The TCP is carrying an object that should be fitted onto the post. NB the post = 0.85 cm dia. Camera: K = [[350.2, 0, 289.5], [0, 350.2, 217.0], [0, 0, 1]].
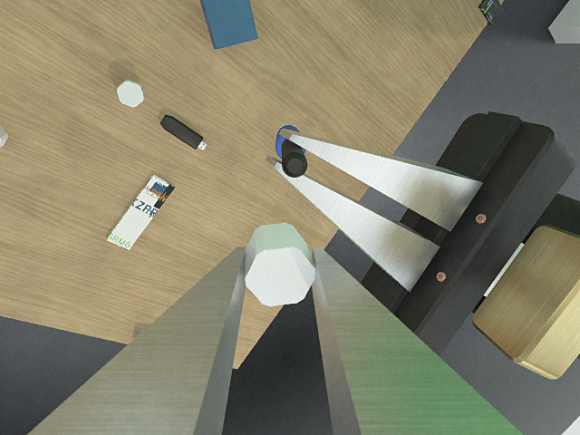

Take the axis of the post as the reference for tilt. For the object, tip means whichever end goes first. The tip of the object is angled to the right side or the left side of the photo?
It is angled to the left side.
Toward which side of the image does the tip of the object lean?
Left
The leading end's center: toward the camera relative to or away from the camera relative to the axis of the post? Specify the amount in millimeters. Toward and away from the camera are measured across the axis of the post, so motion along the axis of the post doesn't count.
Away, 28.1 mm
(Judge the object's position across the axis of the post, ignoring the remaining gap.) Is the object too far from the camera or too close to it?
Too far from the camera, by 28.1 mm.
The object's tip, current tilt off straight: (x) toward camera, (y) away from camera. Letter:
x
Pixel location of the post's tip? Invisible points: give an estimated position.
(294, 165)
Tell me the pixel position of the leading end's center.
(276, 249)
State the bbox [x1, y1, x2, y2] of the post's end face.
[287, 158, 302, 173]
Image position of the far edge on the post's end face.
(295, 173)
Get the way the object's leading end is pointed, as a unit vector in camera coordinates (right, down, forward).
[-0.12, -0.38, 0.92]
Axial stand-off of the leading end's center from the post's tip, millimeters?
Hard to tell when looking along the axis: probably 0 to 6 mm. A side view would settle it.
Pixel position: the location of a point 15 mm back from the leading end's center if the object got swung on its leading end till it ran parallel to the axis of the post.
(275, 269)
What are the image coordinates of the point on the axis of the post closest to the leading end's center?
(295, 167)
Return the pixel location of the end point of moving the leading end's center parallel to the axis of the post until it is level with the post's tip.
(276, 246)
